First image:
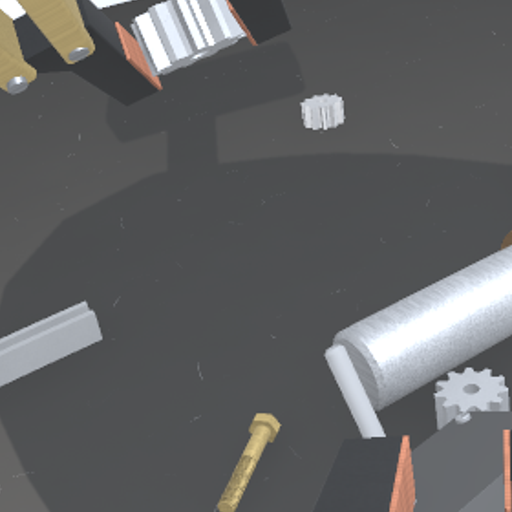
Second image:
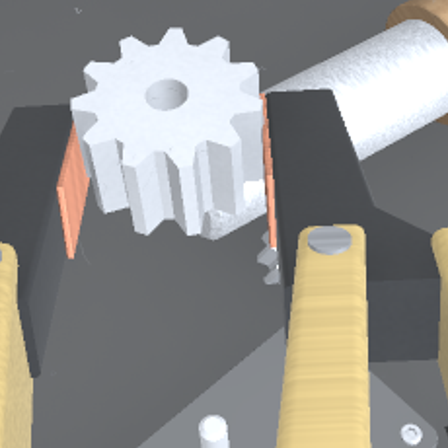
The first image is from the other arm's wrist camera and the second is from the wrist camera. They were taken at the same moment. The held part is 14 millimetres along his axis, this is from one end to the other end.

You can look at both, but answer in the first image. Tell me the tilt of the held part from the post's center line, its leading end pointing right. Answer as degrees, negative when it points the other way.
-0.1
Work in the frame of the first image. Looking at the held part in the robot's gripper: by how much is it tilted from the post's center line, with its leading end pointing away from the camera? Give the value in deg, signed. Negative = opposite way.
-0.1
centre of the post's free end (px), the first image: (332, 347)
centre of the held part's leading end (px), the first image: (200, 54)
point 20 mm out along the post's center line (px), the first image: (300, 276)
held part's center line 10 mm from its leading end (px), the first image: (184, 17)
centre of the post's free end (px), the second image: (212, 425)
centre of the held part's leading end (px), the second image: (176, 163)
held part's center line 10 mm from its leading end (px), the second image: (169, 115)
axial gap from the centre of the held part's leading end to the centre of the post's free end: 80.3 mm
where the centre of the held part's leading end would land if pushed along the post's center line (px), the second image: (212, 424)
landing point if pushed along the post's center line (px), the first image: (332, 347)
